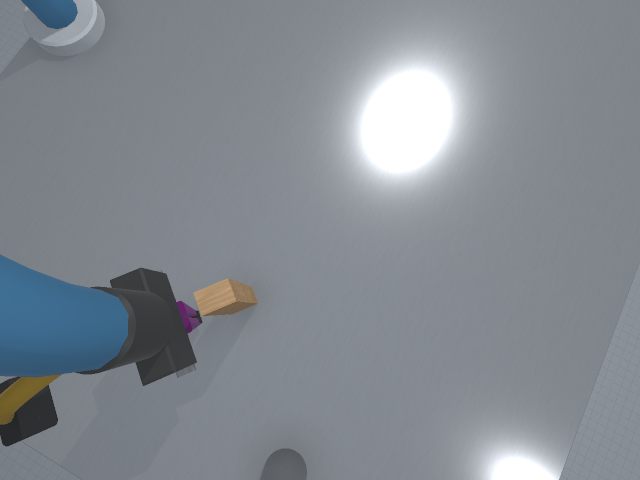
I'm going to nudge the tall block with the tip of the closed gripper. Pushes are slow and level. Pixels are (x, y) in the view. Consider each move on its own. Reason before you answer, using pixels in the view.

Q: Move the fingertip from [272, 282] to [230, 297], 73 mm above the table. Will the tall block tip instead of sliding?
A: Center of mass: [230, 298]
The push is 73 mm up, and the edge of the base is 15 mm past the center of mass.
Tipping takes table friction over about 0.2, and most tables have more.
Answer: Yes

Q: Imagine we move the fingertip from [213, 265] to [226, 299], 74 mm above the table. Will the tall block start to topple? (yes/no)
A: Center of mass: [230, 298]
The push is 74 mm up, and the edge of the base is 10 mm past the center of mass.
Tipping takes table friction over about 0.1, and most tables have more.
Answer: yes
